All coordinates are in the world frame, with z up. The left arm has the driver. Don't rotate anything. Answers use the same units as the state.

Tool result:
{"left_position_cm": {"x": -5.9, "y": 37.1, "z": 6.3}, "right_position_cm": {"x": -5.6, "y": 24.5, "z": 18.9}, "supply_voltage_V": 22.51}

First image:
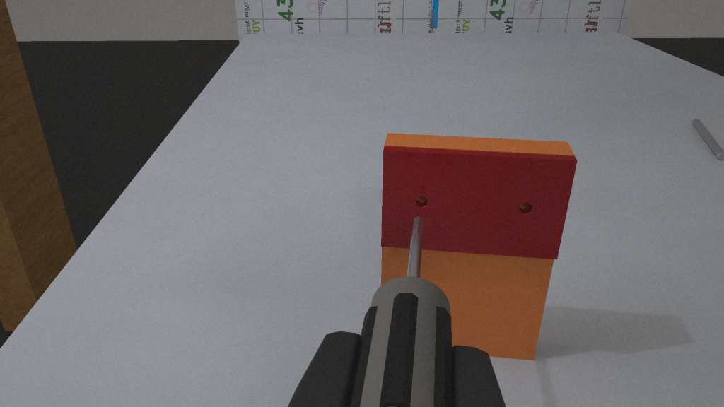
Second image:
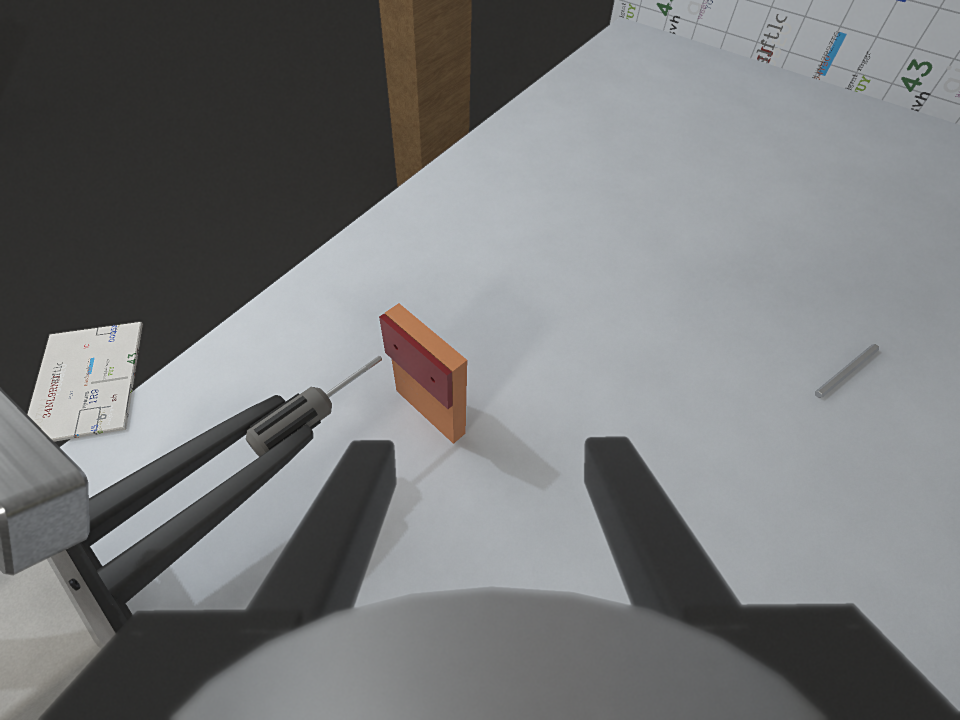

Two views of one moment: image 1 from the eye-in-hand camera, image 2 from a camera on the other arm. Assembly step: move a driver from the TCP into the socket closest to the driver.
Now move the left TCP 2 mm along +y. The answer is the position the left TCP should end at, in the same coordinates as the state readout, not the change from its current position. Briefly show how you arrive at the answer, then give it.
Now at {"x": -5.9, "y": 37.1, "z": 6.3}
Move by {"x": 0.0, "y": 0.2, "z": 0.0}
x: -5.9 + 0.0 = -5.9
y: 37.1 + 0.2 = 37.3
z: 6.3 + 0.0 = 6.3
Final answer: {"x": -5.9, "y": 37.3, "z": 6.3}

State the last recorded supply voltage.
22.51 V
